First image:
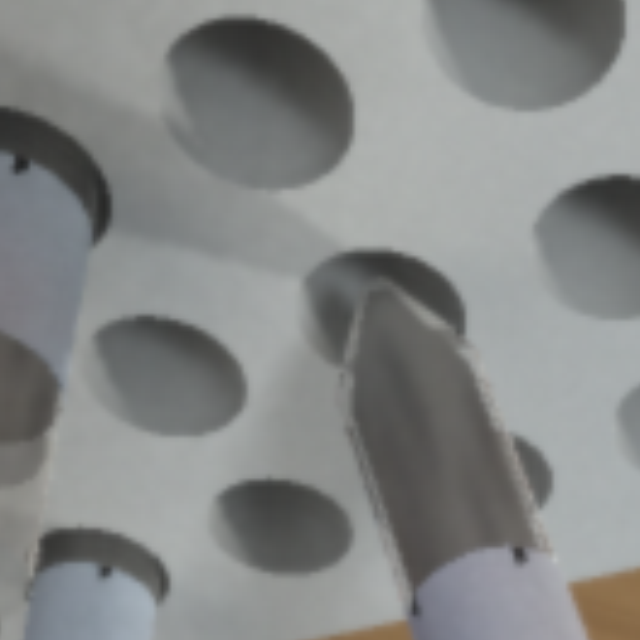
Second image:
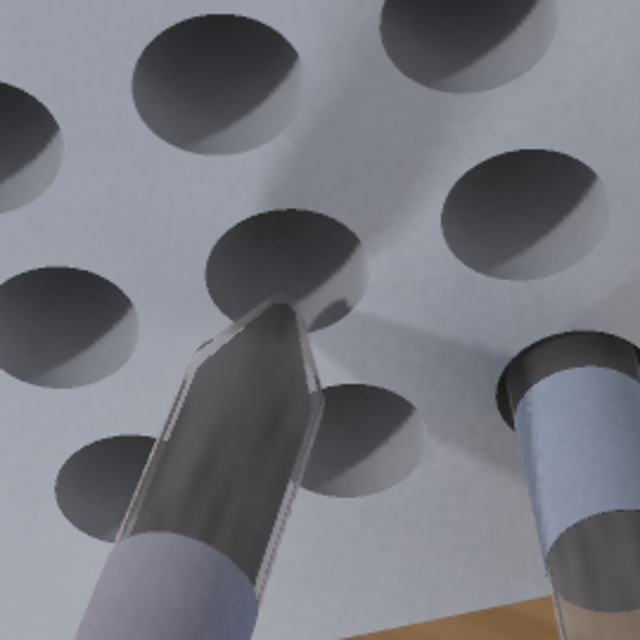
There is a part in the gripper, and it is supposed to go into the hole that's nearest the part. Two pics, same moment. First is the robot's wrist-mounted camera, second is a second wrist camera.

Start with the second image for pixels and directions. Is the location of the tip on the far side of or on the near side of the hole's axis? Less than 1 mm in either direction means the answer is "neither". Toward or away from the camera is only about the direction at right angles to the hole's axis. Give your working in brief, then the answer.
The second image: tip at (284, 307), hole at (287, 273)
The first image: tip at (377, 292), hole at (381, 318)
Let g be the gap along the axis, d the offset away from the second image's camera, and s the offset to the right in the second image
s ≈ -0.4 mm
In the second image it looks 2.4 mm out along the axis: 0.65 g + 0.76 d = 2.4
In the first image it looks -1.6 mm out along the axis: 0.7 g - 0.69 d + 0.21 s = -1.6
Solving: g = 0.5 mm, d = 2.7 mm
Answer: far side

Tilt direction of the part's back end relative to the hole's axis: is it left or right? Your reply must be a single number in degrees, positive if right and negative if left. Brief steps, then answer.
Tip at (284, 307)
20 mm back along its center line: (212, 503)
If it were straight, that would be at (304, 513)
The difference has a component of 90.5 px left
At about 15.38 px/mm, that's 90.5 / 15.38 = 5.9 mm
Its back end leans asin(5.9 / 20) = 17° that way, so its tip points right
Answer: -17

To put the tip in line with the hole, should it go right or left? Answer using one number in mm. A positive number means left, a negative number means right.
-0.4
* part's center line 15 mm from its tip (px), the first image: (434, 453)
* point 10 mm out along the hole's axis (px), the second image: (297, 369)
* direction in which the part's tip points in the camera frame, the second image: [0.31, -0.50, 0.80]
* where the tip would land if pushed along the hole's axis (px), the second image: (284, 302)
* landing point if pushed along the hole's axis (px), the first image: (377, 287)

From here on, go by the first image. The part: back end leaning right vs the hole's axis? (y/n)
yes

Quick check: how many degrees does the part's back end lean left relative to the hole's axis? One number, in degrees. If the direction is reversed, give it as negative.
-17
